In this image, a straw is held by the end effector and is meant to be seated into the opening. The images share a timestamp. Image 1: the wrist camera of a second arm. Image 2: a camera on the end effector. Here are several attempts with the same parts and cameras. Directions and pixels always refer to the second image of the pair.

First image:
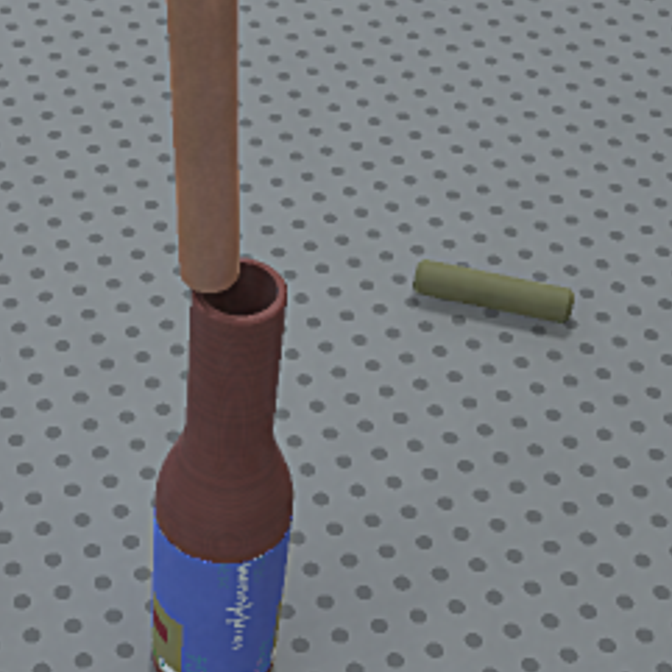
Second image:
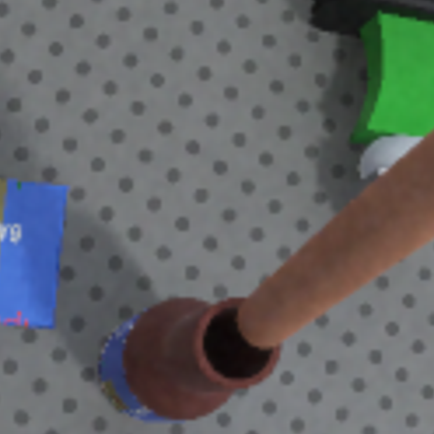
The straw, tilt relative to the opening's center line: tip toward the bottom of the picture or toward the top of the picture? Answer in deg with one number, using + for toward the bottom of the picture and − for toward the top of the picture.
+6
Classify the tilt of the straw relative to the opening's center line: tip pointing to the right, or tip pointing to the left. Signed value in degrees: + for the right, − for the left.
+1
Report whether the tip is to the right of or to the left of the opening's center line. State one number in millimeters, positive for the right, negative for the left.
+3.2
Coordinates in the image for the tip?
[264, 319]
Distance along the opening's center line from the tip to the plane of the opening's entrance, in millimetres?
4.0 mm

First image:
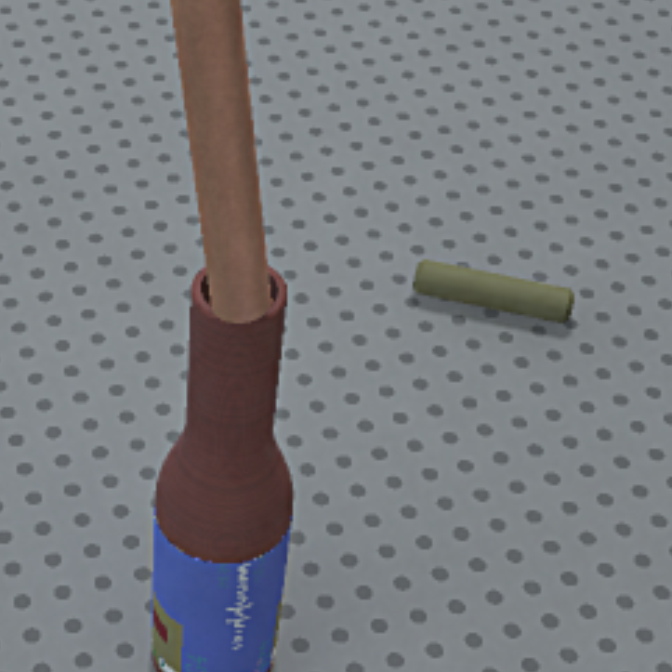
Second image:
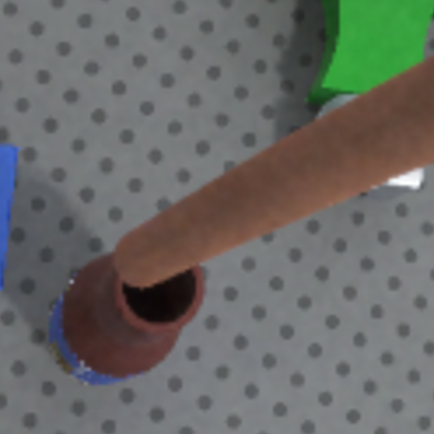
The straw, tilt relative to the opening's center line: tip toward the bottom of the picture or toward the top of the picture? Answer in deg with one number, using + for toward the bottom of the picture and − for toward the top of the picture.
+2
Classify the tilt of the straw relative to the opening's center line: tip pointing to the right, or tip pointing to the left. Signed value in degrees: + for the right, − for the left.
-9
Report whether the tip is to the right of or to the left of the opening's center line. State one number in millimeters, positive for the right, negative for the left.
-3.4
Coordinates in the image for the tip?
[140, 258]
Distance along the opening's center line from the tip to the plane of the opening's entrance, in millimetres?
2.0 mm

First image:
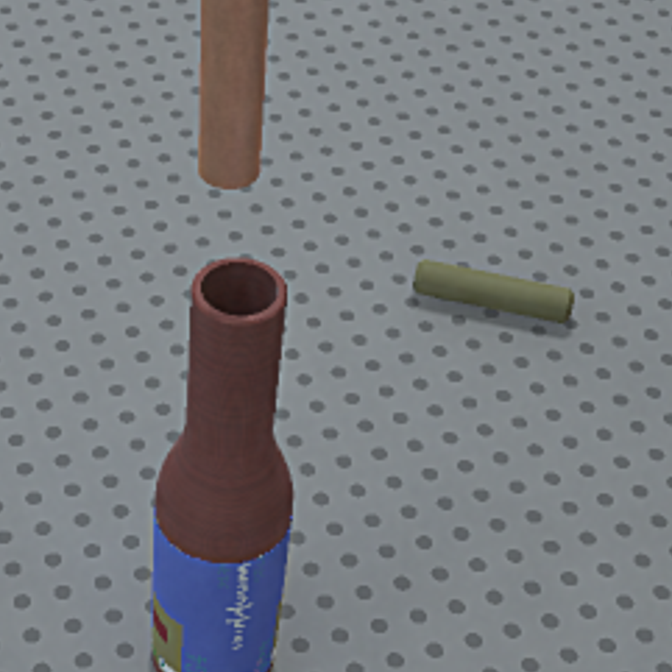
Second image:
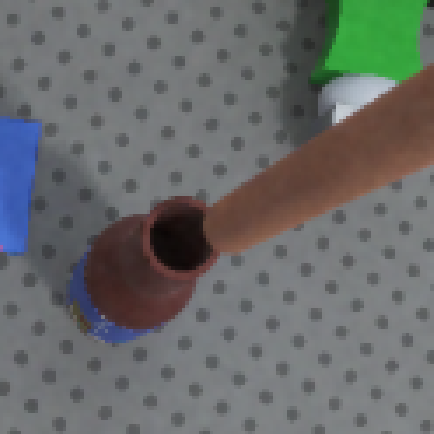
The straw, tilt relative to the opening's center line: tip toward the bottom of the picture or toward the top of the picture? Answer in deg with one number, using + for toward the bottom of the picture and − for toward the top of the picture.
-1
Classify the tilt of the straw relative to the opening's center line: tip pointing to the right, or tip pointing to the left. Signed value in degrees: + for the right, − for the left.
-2
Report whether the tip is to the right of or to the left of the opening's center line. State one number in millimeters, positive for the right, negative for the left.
+4.1
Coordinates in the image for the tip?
[230, 226]
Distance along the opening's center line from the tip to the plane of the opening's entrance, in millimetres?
20.0 mm

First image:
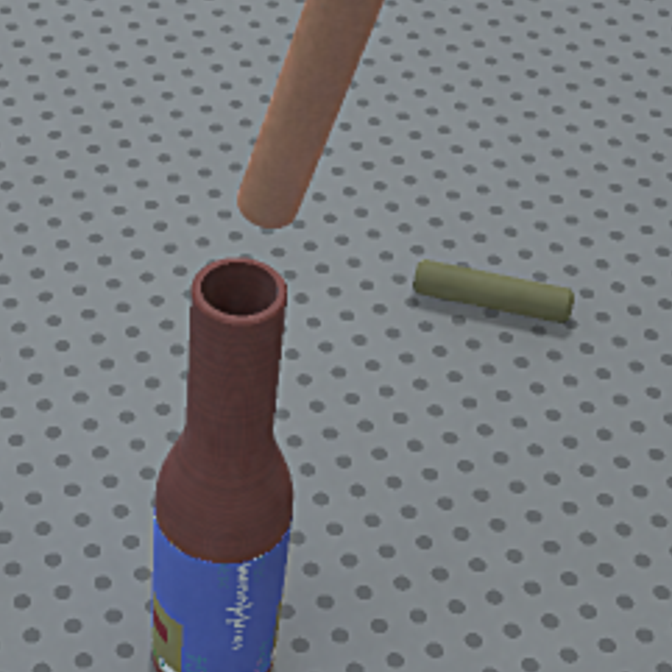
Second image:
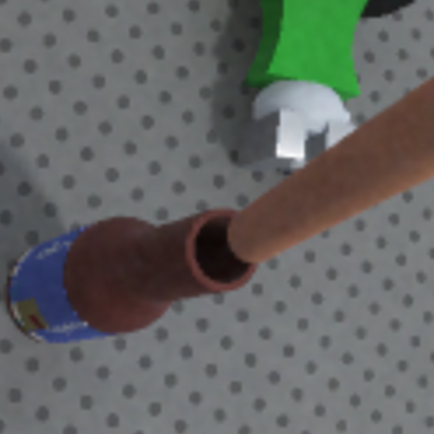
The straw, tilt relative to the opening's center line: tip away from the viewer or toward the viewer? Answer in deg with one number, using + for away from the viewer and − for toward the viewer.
+13
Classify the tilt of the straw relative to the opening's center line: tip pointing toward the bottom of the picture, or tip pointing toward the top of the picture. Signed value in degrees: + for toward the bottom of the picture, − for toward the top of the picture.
+5
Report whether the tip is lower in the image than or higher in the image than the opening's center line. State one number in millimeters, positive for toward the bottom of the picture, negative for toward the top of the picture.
-1.1
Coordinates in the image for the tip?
[254, 235]
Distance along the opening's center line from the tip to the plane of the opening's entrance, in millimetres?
18.9 mm
